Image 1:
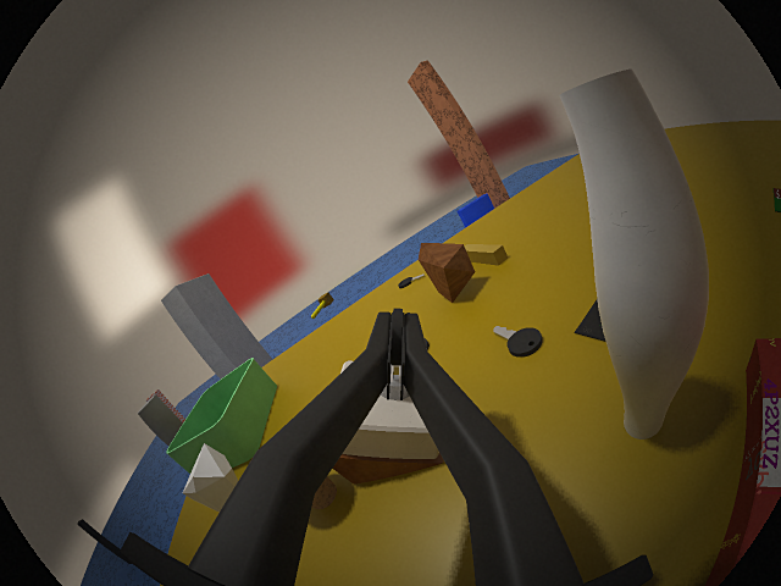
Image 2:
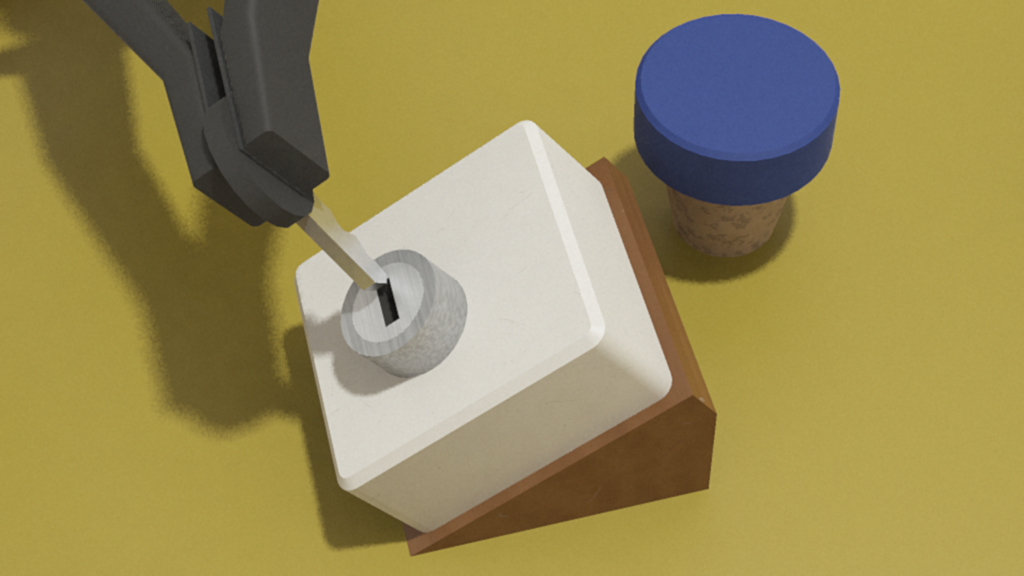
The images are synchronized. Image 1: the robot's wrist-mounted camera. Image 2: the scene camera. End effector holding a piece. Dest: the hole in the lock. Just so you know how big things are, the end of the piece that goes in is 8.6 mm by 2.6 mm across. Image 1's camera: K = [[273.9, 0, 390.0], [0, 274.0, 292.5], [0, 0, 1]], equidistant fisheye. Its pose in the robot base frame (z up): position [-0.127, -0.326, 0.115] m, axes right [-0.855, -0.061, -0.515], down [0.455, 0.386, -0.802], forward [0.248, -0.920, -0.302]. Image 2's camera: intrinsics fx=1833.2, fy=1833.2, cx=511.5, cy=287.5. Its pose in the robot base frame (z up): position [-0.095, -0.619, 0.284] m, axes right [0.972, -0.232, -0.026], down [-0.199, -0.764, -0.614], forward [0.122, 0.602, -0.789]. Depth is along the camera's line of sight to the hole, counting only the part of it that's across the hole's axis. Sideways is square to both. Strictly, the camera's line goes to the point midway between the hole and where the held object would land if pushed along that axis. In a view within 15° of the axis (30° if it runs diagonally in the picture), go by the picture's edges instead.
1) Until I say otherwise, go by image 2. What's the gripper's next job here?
Tilt the piece's rear end 9.2 degrees toward the bottom of the picture and 15.4 degrees nearer to the camera, pivoting on its tip. Move the piece 2.0 mm toward the bottom of the picture and 3.5 mm nearer to the camera. Then push it straight in.
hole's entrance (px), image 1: (396, 373)
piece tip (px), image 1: (396, 377)
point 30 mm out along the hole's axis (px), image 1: (398, 320)
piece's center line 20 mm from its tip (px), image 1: (396, 353)
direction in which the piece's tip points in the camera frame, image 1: [0.00, 0.76, 0.65]
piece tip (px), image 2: (380, 282)
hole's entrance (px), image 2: (387, 302)
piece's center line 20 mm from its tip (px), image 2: (303, 205)
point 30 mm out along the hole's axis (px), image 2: (273, 223)
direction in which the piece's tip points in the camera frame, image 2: [0.58, 0.63, 0.52]
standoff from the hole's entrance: 0.6 mm
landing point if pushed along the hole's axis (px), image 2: (382, 284)
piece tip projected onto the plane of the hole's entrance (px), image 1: (396, 378)
